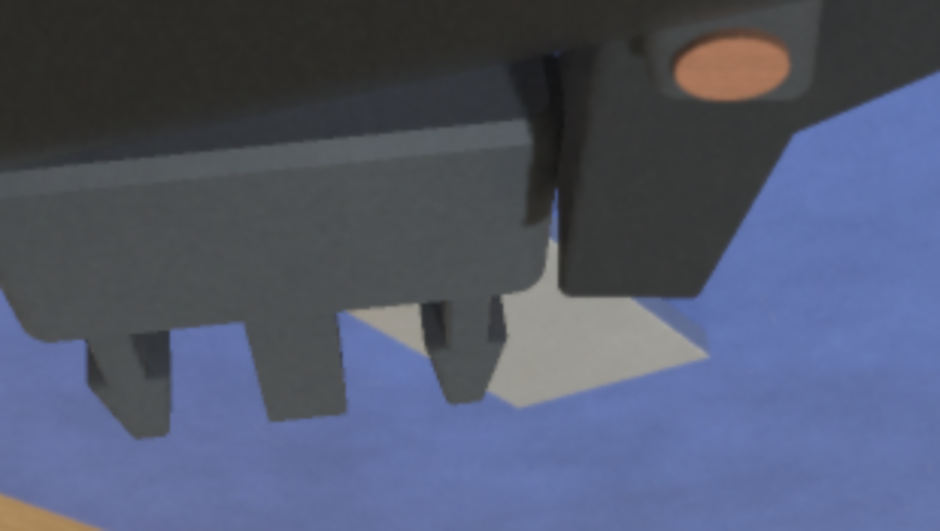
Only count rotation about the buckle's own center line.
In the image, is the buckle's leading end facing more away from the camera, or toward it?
Away
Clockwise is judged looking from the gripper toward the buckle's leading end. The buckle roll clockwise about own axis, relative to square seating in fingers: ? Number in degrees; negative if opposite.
-8
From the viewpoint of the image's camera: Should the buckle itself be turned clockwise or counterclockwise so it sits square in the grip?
Clockwise
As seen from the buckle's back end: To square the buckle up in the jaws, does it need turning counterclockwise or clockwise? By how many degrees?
Clockwise, 8°
